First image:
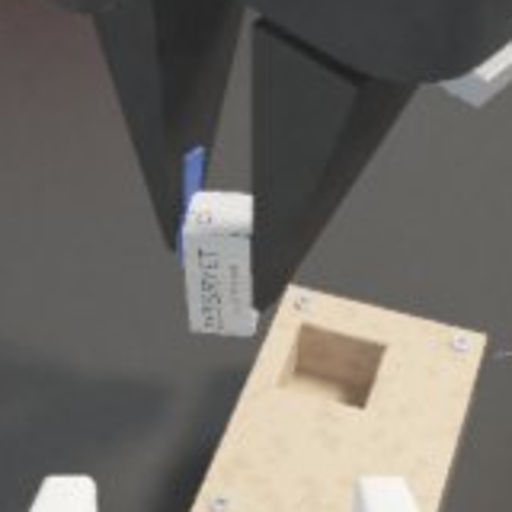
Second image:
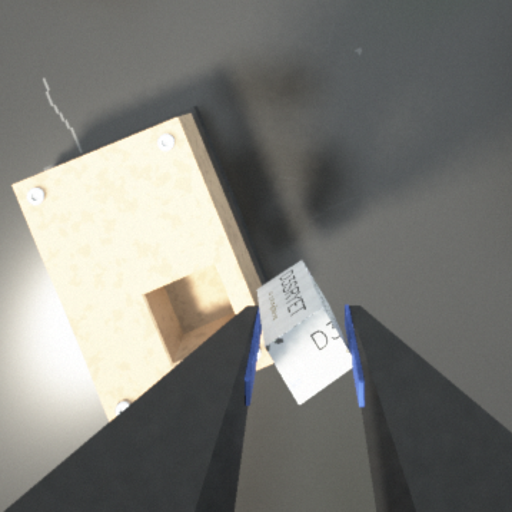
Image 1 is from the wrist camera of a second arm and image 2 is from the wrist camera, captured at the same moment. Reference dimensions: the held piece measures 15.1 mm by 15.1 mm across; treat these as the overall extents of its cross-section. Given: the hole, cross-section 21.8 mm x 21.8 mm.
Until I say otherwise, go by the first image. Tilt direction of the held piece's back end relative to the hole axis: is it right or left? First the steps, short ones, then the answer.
Leading end at [227, 312]
20 mm back along its center line: [223, 248]
If it were straight, that would be at [230, 250]
The difference has a component of 7.1 px left
At about 4.34 px/mm, that's 7.1 / 4.34 = 1.6 mm
Its back end leans asin(1.6 / 20) = 5° that way, so its leading end points right
Answer: Left

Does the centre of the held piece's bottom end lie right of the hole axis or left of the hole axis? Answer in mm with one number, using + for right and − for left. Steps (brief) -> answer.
Leading end at [227, 312], hole at [331, 363]
Gap along the axis ≈ 1.6 mm
Pushed straight in, it lands at [226, 317]
Its miss has a component of 109.0 px left
Scale that way ≈ 4.15 px/mm
Offset = 109.0 / 4.15 = 26.3 mm
Answer: -26.3

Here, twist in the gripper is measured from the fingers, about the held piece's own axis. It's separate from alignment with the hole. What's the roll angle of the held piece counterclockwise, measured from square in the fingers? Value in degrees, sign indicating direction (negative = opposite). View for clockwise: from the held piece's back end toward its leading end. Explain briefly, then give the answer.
Across its leading end, its midline runs from [196, 309] to [257, 315]
Square in the fingers, that would run from [203, 299] to [250, 325]
So it's rolled about 30° counterclockwise
Answer: 30

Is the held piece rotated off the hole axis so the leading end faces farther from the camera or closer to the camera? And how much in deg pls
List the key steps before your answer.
Leading end at [227, 312]
20 mm back along its center line: [223, 248]
If it were straight, that would be at [230, 250]
The difference has a component of 1.9 px farther from the camera
At about 2.99 px/mm, that's 1.9 / 2.99 = 0.6 mm
Its back end leans asin(0.6 / 20) = 2° that way, so its leading end points closer to the camera
Answer: Closer, 2°

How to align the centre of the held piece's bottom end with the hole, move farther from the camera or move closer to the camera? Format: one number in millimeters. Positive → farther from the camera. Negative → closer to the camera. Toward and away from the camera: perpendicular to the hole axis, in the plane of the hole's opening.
-12.2

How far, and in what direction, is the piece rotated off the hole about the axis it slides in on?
8 degrees counterclockwise

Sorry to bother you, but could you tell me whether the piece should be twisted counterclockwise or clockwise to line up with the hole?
Clockwise
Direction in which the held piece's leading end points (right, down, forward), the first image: [0.05, 0.61, 0.79]
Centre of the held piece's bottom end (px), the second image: [293, 296]
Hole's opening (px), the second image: [193, 314]
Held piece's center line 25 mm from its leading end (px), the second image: [307, 344]
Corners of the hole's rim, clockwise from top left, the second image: [143, 294], [214, 264], [243, 334], [172, 365]
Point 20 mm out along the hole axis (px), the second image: [179, 356]
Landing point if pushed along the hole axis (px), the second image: [292, 294]

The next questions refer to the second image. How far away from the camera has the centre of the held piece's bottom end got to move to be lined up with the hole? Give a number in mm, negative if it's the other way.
8.7

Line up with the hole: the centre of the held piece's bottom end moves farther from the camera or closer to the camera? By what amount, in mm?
Farther, 8.7 mm

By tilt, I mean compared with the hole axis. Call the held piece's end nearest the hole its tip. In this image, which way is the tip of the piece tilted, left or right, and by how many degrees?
Left, 5 degrees

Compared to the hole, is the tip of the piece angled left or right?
Left.
